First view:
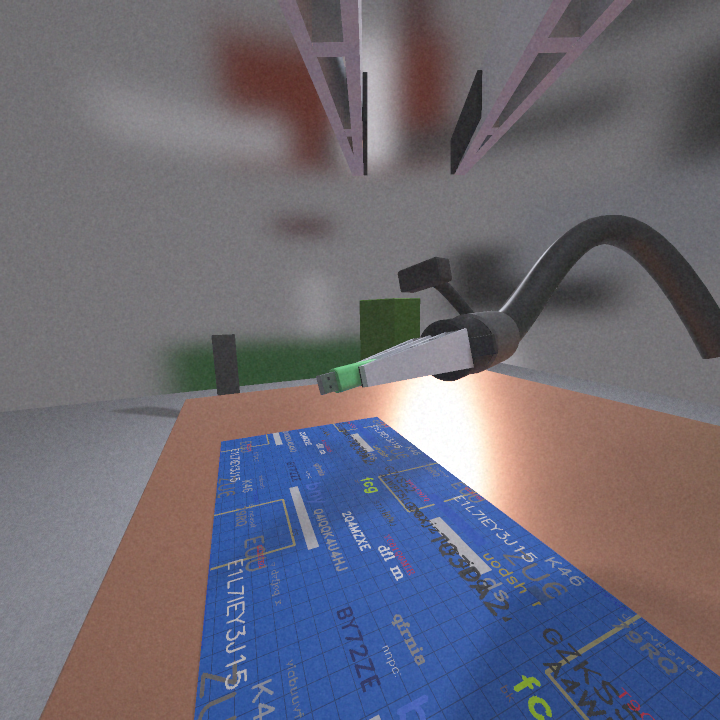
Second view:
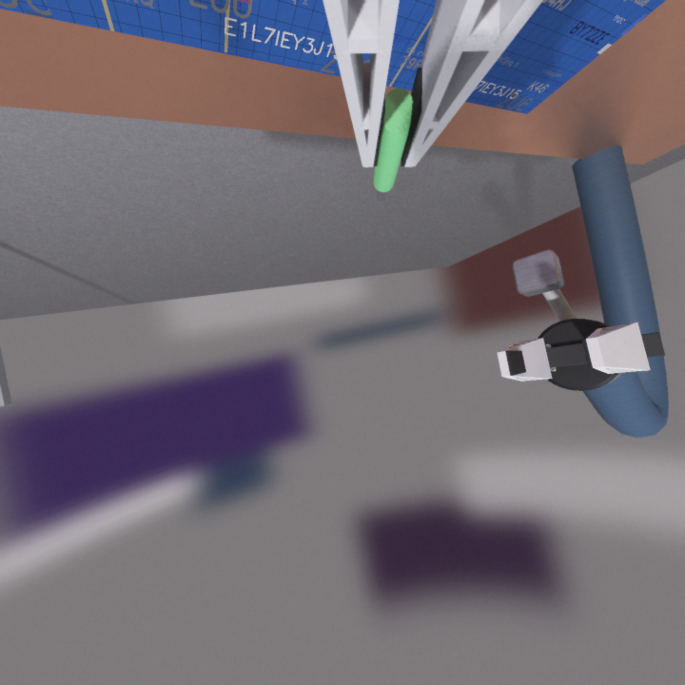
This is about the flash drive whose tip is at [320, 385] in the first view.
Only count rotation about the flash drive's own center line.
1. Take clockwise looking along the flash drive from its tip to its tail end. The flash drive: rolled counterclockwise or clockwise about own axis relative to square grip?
counterclockwise
